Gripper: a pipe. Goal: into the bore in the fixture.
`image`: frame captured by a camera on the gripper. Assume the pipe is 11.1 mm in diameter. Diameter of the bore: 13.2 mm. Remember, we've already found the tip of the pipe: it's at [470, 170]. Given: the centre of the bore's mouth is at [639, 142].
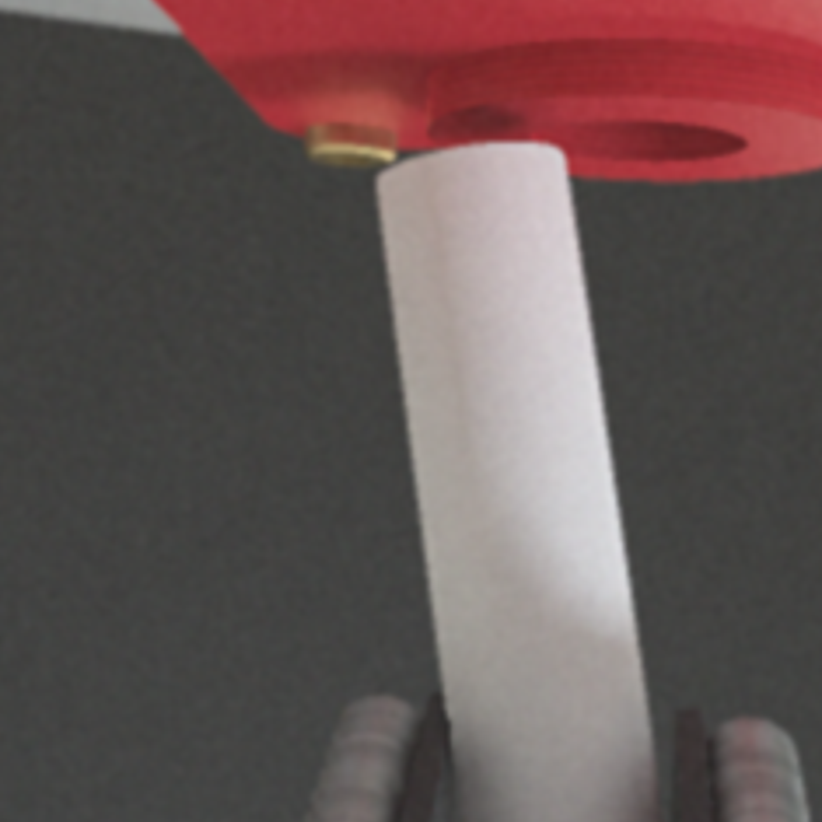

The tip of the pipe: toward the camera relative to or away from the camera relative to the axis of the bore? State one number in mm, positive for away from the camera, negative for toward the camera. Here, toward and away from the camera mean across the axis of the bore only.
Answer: -6

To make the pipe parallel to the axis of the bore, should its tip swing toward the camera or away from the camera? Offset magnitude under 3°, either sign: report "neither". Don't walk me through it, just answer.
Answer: toward

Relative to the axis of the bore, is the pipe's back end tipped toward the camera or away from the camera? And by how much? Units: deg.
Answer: toward, 4°
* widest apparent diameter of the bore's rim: 216 px
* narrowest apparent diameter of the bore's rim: 41 px
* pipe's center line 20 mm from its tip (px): [518, 508]
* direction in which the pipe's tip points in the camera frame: [-0.13, -0.97, 0.18]
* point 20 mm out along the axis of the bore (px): [626, 468]
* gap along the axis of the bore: 3 mm
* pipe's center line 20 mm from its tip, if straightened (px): [453, 512]
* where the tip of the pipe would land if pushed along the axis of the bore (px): [472, 117]
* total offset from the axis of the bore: 11 mm
